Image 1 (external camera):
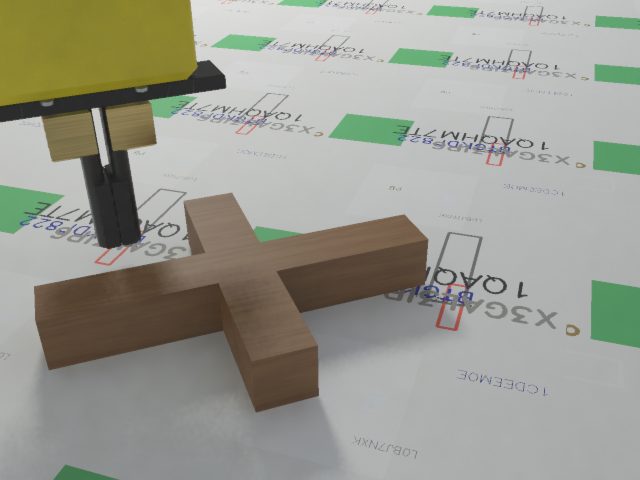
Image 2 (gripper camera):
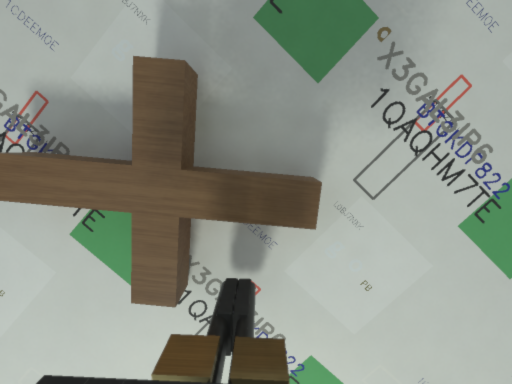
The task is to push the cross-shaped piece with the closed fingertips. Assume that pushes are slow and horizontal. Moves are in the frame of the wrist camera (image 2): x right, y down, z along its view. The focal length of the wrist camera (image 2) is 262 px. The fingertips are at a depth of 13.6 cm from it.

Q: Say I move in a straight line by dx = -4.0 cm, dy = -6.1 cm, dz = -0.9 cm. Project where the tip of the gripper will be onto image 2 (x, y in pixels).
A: [154, 177]

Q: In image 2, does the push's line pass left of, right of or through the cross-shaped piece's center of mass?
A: Through it

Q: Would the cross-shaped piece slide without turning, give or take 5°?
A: Yes.

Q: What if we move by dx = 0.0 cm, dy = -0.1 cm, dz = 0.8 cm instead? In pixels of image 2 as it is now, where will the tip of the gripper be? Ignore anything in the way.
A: [239, 288]

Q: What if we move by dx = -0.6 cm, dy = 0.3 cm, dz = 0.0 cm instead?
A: [227, 302]
